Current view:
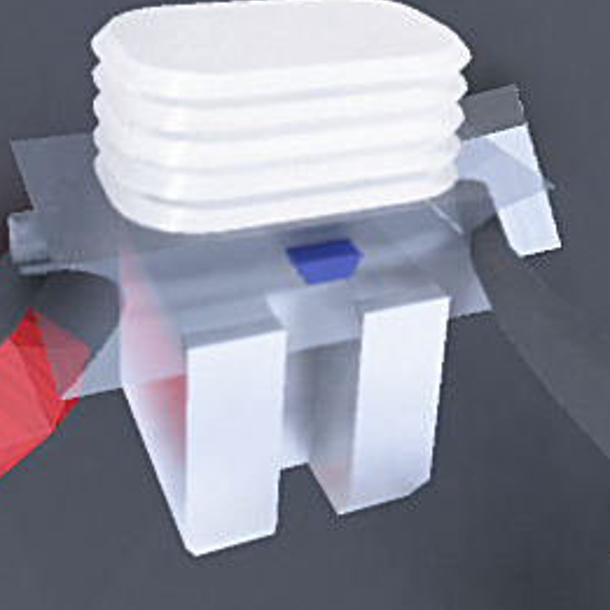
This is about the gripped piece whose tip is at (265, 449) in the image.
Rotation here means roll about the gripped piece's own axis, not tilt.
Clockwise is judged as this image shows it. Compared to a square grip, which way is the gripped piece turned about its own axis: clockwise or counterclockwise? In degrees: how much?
23° counterclockwise
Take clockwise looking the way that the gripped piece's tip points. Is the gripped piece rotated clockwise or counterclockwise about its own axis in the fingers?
counterclockwise
